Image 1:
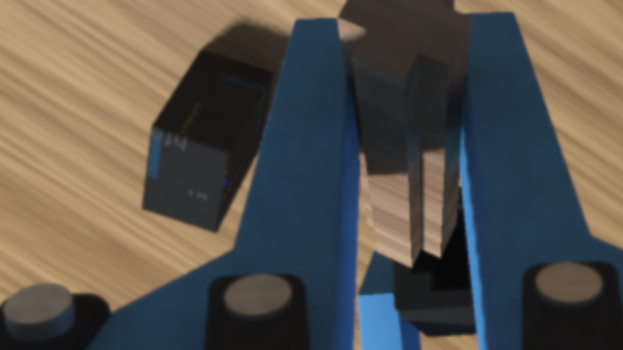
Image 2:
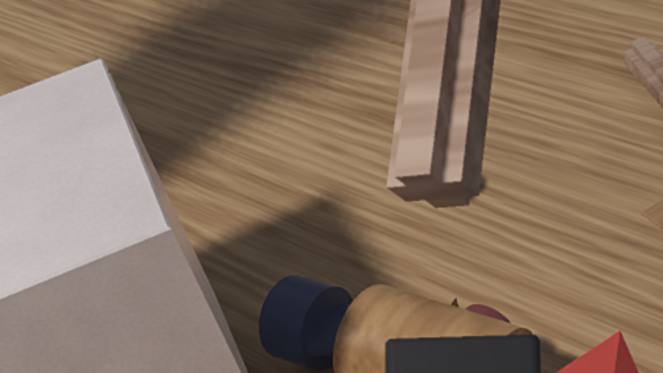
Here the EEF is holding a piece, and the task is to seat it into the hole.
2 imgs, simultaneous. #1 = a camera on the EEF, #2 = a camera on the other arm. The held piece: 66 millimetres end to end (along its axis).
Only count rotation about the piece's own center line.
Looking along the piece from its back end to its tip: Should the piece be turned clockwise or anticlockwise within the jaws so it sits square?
anticlockwise

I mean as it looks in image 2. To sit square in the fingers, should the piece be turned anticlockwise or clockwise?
clockwise

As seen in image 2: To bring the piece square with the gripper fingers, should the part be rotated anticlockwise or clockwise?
clockwise
